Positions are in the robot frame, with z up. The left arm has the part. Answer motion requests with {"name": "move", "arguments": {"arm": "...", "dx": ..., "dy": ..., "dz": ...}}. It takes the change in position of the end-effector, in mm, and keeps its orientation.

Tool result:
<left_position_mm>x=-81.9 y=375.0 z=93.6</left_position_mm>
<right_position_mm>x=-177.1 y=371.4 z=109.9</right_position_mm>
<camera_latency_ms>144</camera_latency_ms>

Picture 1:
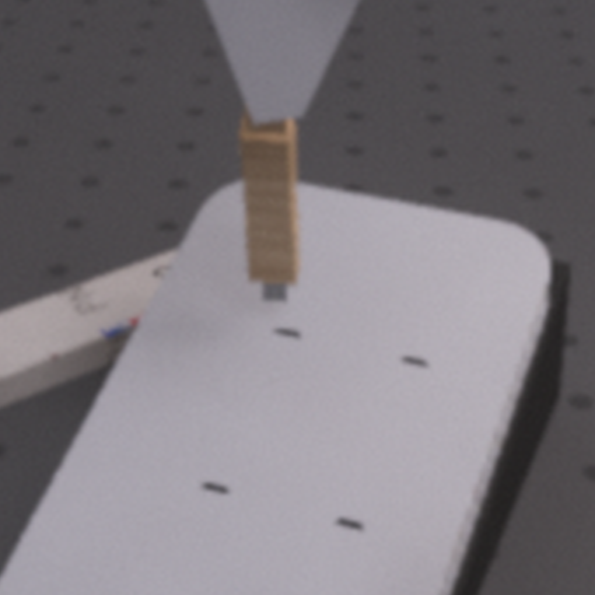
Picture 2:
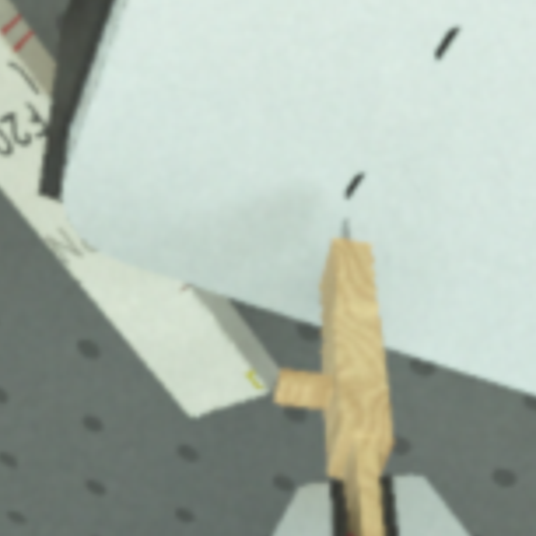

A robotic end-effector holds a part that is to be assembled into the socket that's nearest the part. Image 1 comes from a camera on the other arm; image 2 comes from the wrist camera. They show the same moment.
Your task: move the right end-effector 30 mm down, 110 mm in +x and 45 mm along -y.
{"name": "move", "arguments": {"arm": "right", "dx": 110.0, "dy": -45.0, "dz": -30.0}}
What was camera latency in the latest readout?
144 ms
